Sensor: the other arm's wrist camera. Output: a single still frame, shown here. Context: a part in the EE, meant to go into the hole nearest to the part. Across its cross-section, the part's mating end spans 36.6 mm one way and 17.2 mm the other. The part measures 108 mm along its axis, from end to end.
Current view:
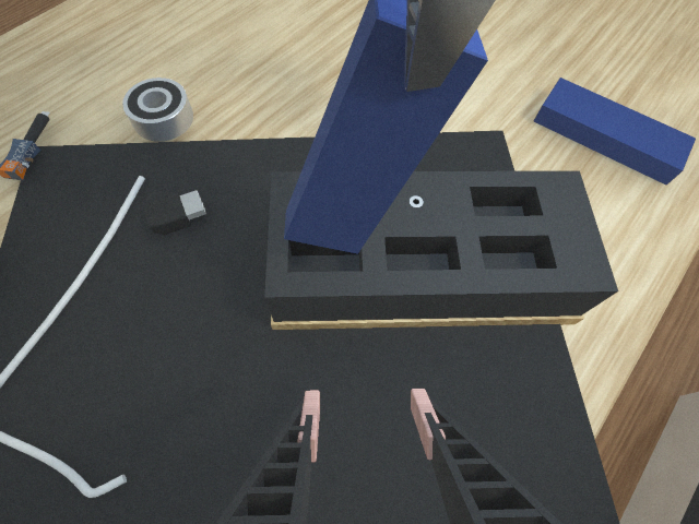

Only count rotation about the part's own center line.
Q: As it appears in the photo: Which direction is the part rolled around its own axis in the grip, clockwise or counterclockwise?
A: Clockwise

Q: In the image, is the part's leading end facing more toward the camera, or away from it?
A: Away

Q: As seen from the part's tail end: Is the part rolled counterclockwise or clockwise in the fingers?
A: Clockwise

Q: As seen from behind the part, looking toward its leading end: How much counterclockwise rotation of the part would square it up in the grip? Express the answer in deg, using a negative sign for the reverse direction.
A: +14

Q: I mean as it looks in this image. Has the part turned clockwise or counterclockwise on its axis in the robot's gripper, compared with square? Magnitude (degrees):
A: Clockwise, 14°
